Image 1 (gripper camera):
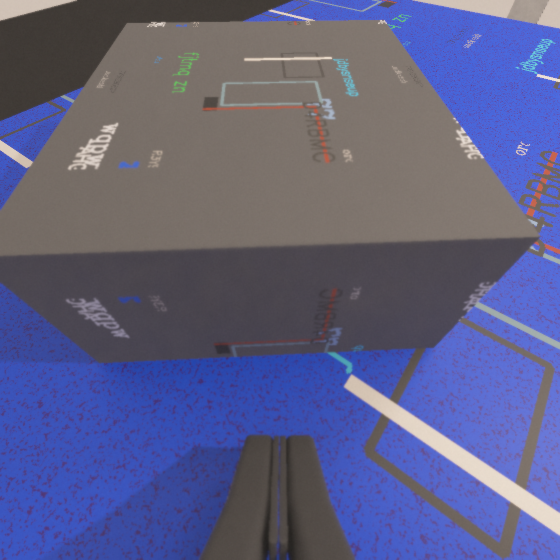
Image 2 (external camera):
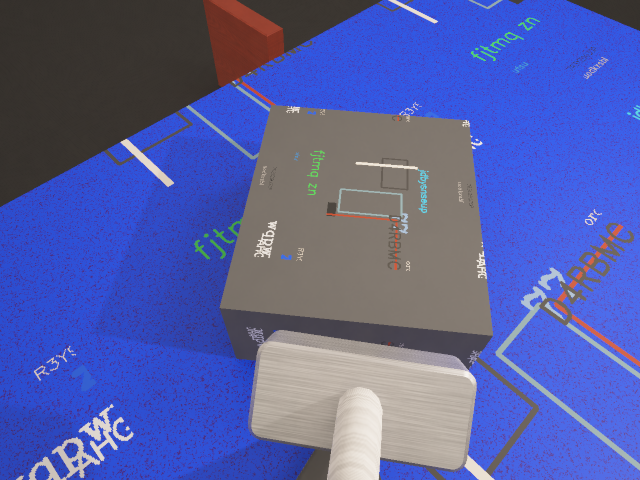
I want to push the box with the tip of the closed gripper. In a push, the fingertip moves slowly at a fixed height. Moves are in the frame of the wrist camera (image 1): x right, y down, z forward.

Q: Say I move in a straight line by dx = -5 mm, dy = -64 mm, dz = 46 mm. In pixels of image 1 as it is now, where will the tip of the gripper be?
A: (268, 267)

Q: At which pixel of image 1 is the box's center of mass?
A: (262, 166)

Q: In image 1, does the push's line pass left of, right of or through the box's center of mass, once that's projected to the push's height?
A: Through it

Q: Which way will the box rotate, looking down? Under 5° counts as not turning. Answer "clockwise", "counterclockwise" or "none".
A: none
